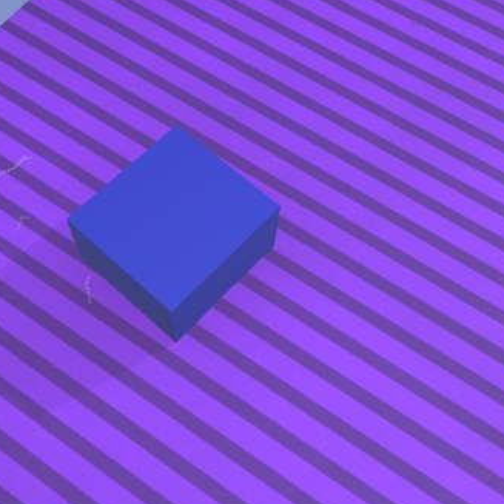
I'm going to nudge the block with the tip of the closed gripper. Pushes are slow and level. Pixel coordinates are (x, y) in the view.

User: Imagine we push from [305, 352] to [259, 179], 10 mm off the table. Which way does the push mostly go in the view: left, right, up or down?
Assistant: up

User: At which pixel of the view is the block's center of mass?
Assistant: [176, 233]

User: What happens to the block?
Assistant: It slides, and turns counterclockwise by about 30° (seen from above).
